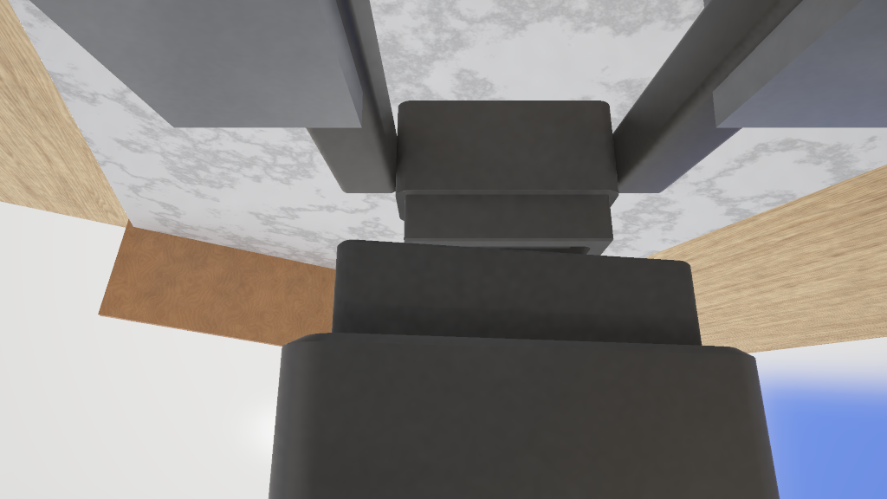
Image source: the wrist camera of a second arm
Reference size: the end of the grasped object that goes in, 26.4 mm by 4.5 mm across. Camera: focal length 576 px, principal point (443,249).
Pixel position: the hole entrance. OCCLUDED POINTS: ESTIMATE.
(505,251)

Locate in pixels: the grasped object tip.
(518,259)

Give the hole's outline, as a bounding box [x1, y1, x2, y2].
[422, 246, 588, 256]

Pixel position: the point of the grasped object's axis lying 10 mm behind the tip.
(524,397)

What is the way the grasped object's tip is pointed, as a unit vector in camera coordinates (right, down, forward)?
[0.00, -0.95, 0.32]

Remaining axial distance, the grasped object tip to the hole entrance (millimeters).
16.8 mm

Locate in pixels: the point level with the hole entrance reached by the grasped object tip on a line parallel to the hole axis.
(509,67)

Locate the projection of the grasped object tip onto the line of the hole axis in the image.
(509,355)

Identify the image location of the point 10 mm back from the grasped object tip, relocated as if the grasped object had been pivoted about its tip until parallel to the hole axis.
(524,397)

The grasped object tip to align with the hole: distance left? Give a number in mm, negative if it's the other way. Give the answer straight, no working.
1.2

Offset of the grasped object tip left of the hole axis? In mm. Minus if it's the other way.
-1.2

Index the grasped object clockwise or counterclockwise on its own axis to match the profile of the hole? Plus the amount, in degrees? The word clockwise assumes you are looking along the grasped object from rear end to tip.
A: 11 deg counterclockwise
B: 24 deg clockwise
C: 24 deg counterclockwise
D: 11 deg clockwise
A

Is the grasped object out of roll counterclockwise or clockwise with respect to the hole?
clockwise

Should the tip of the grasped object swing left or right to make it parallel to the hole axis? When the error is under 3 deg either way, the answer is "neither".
neither

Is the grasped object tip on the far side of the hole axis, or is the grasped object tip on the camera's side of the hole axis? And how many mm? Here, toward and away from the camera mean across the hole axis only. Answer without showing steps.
camera's side, 48.4 mm

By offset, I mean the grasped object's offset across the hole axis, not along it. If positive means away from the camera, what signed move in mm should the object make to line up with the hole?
+48.4 mm
